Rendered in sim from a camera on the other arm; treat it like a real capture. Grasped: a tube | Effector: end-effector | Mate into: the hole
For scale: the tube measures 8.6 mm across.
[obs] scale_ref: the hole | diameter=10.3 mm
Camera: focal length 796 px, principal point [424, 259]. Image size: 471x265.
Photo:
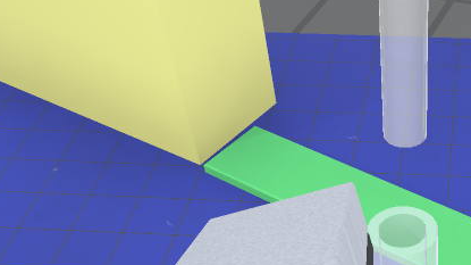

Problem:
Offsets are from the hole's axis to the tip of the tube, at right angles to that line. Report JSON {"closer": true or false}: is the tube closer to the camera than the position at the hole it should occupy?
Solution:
{"closer": false}
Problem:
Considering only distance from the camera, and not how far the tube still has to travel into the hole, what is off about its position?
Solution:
It is too far from the camera
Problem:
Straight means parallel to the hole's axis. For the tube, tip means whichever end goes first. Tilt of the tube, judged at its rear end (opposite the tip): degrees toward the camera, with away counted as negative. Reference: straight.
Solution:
-1.8°
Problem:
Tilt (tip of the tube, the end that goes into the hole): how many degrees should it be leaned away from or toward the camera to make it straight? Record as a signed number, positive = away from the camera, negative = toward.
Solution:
1.8°
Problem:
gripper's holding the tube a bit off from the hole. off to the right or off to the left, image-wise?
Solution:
to the right
